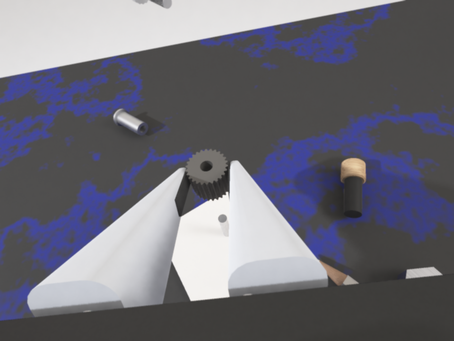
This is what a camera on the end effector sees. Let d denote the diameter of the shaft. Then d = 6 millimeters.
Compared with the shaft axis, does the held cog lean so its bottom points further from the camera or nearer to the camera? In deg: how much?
Further, 2 degrees
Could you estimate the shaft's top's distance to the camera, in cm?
17.2 cm
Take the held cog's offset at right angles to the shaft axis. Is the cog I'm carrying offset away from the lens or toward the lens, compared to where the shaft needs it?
It's offset away from the lens.
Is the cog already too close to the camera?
No
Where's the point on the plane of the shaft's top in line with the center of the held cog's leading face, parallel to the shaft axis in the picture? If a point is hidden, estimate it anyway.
(218, 202)
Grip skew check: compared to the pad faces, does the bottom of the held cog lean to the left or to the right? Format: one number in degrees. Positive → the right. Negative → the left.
0
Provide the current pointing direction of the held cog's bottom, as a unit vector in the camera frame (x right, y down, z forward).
[0.12, 0.54, 0.83]
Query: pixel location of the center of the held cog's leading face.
(212, 183)
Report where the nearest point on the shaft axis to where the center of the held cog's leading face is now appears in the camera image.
(216, 201)
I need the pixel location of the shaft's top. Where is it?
(222, 218)
